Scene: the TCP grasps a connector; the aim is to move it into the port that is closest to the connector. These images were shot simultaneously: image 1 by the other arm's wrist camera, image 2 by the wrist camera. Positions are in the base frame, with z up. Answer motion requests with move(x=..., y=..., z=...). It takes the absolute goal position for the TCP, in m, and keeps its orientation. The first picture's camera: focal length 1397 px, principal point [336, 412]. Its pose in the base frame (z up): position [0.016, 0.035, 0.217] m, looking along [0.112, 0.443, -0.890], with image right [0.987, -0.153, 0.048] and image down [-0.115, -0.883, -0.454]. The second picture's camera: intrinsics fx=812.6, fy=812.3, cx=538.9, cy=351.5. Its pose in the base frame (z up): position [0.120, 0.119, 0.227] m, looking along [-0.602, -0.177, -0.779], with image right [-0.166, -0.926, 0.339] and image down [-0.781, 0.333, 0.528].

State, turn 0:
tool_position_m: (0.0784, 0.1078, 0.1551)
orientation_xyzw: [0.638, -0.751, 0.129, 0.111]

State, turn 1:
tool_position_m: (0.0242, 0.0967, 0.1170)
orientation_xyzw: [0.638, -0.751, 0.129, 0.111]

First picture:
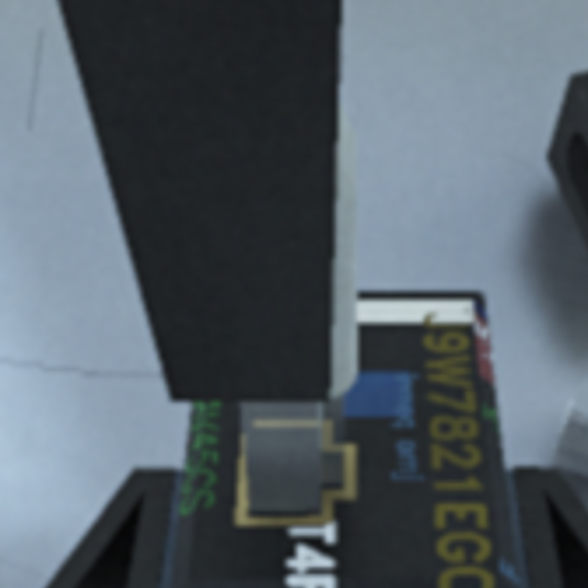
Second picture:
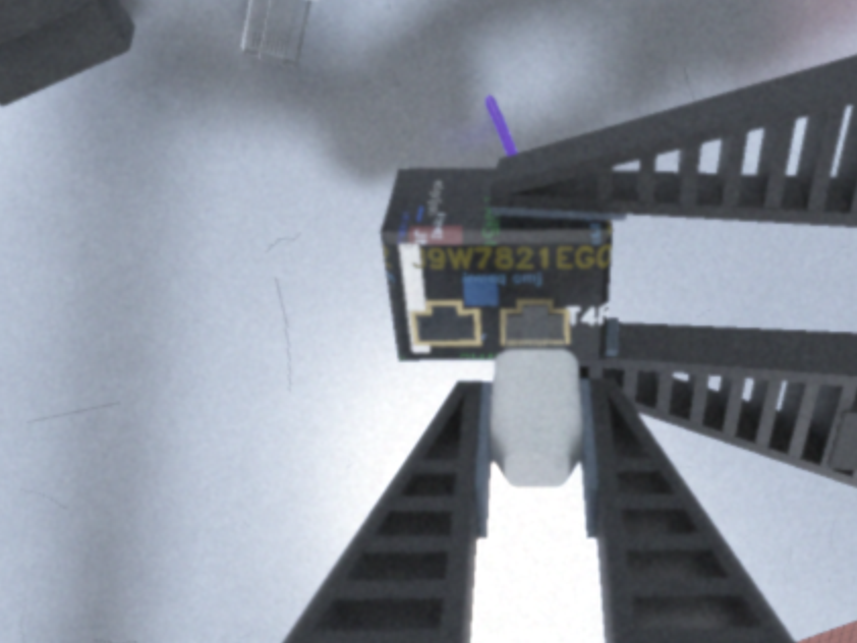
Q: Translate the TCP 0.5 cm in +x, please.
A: move(x=0.0292, y=0.0967, z=0.1170)
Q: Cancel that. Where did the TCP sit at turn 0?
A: (0.0784, 0.1078, 0.1551)
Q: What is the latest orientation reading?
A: [0.638, -0.751, 0.129, 0.111]
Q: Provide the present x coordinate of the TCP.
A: 0.0242 m
